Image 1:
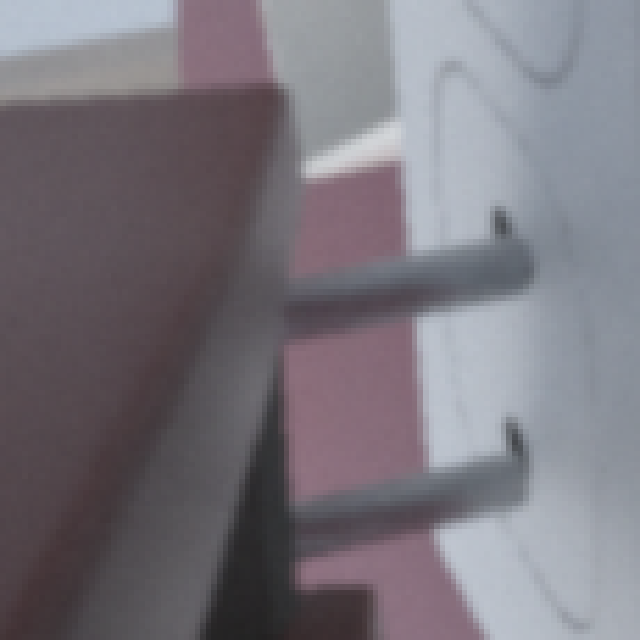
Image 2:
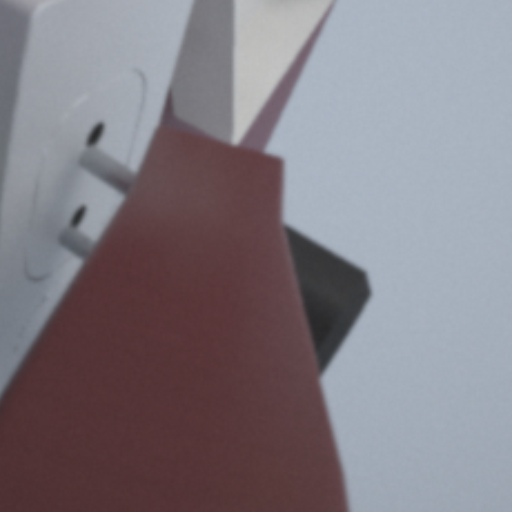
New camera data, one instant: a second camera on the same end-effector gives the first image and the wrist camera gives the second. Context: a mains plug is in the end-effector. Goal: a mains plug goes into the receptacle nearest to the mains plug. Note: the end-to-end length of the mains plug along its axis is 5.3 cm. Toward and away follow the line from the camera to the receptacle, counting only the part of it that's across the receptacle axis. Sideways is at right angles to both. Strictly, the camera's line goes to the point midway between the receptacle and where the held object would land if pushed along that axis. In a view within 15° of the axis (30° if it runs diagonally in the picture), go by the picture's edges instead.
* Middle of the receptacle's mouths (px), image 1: (511, 350)
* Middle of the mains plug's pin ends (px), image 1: (522, 374)
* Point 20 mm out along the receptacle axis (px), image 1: (249, 414)
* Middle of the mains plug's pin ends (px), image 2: (74, 195)
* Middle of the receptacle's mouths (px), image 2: (86, 178)
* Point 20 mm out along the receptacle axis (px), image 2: (178, 230)
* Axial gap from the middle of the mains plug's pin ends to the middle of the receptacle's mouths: 1 mm
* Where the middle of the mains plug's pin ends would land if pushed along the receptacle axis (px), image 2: (70, 193)
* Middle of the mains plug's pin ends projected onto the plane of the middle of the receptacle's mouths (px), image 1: (533, 372)
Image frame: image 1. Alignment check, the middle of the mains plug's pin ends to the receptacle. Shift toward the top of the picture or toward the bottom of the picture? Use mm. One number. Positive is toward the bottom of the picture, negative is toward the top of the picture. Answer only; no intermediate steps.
-2
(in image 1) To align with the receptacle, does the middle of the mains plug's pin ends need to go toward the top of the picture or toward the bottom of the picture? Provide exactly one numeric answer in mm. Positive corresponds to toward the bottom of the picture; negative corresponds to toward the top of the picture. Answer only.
-2
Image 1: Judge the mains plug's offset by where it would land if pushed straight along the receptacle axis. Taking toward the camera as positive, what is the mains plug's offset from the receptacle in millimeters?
4 mm
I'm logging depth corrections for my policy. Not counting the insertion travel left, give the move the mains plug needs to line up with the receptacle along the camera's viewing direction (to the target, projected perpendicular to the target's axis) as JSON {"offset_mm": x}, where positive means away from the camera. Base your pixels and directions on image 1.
{"offset_mm": 4}
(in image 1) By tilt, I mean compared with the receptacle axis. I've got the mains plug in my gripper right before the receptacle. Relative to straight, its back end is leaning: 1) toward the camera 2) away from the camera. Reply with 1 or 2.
1
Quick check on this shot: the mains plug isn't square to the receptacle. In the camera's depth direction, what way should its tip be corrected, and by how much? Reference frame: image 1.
Toward the camera, 4°
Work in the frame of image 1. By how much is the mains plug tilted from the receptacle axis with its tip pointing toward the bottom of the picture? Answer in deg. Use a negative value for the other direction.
+1
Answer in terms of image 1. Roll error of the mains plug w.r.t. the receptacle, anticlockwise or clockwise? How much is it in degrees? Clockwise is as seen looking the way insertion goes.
0°
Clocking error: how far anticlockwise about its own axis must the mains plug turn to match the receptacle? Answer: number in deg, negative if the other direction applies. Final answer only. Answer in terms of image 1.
0
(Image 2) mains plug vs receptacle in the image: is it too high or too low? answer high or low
low
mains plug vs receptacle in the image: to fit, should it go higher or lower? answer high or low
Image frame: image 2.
high
